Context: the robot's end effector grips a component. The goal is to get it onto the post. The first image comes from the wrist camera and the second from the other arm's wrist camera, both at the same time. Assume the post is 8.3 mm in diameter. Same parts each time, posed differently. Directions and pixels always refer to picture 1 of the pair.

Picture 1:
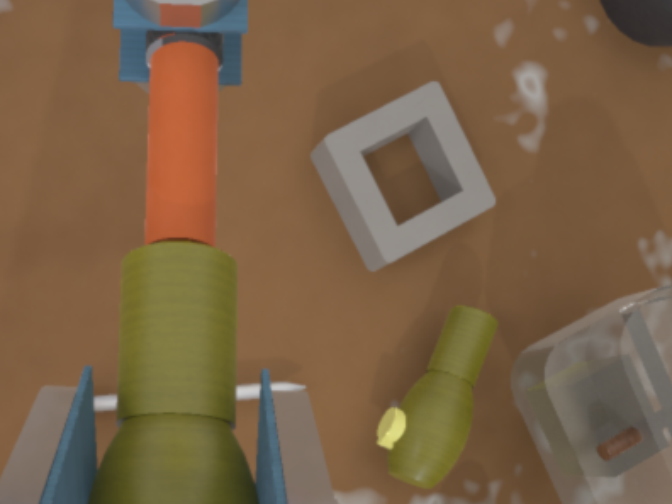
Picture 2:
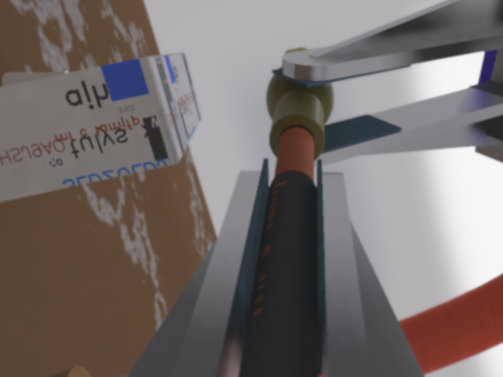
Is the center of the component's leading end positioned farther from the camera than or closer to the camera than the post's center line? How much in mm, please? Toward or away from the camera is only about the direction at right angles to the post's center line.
0.0 mm

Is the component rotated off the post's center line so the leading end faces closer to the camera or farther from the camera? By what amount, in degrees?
0°

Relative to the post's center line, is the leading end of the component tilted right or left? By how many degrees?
0°
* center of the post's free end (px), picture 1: x=180, y=252

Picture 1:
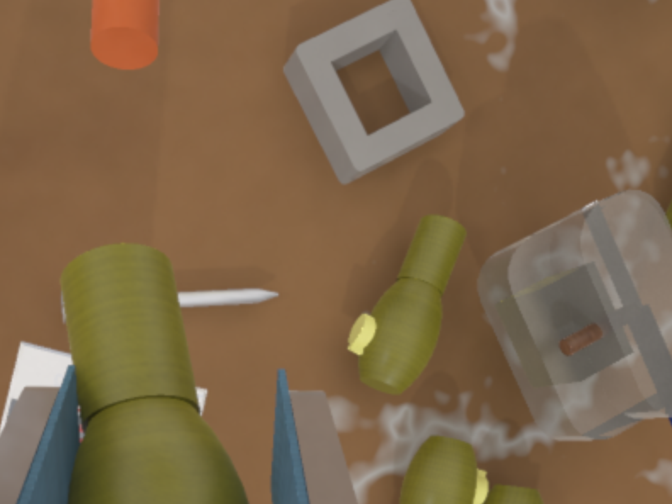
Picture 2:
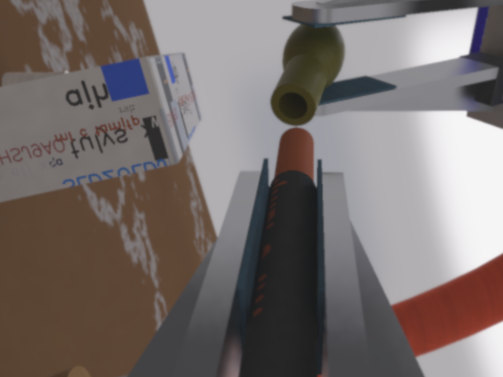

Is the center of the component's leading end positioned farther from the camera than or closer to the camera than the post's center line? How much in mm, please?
farther, 1.9 mm

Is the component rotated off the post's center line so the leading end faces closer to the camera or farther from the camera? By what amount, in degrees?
farther, 11°

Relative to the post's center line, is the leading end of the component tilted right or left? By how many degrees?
left, 10°
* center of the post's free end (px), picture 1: x=124, y=49

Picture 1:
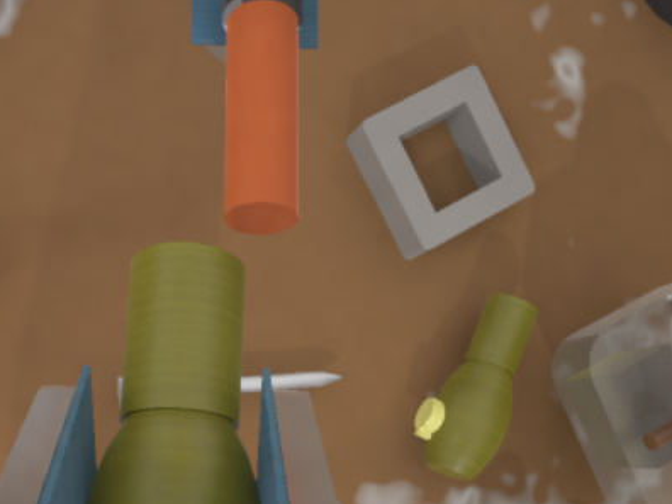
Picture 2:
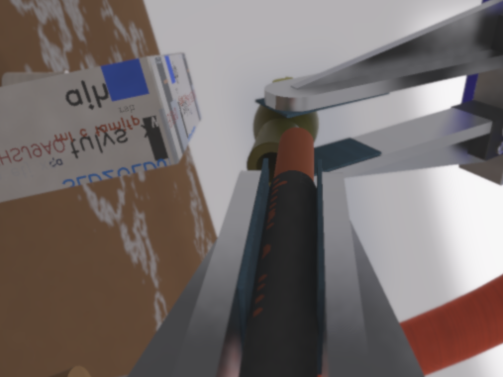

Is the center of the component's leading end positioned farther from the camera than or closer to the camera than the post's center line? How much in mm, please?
farther, 5.8 mm

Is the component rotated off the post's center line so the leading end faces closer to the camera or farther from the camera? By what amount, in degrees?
farther, 3°

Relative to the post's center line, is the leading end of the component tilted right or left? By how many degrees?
right, 2°
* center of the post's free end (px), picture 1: x=261, y=219

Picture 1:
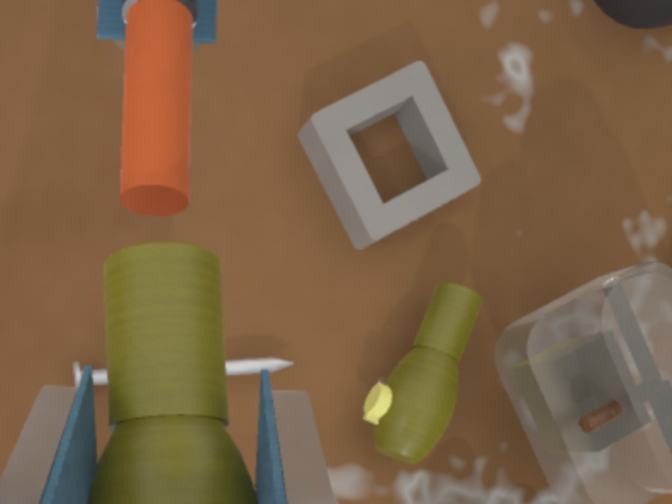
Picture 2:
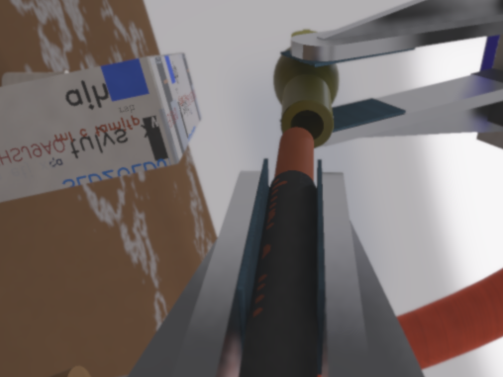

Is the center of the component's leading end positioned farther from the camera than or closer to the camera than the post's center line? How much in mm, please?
closer, 2.4 mm

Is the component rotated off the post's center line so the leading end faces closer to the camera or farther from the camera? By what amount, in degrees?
closer, 1°

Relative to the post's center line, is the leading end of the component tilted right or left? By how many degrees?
left, 4°
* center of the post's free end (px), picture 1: x=154, y=201

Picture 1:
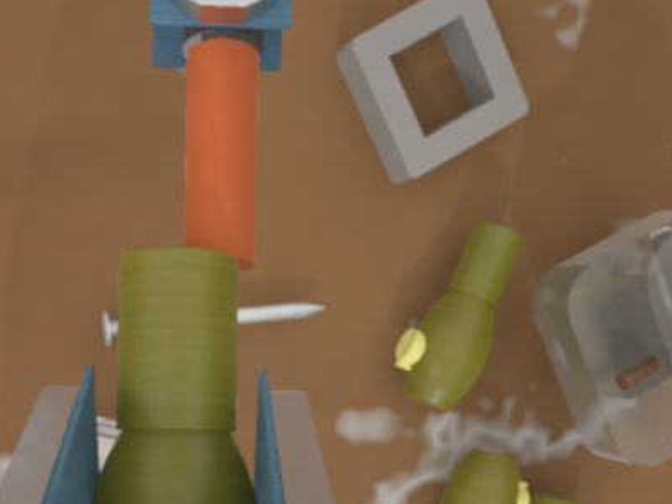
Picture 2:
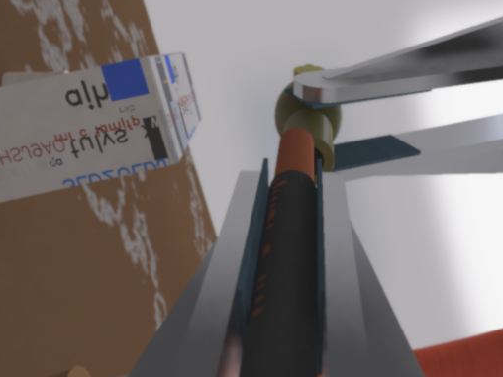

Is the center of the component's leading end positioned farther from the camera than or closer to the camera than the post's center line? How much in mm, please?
closer, 2.6 mm

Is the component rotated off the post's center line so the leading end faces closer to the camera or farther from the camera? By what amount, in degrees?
0°

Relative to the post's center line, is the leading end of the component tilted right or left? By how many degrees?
0°
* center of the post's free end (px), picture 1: x=219, y=264
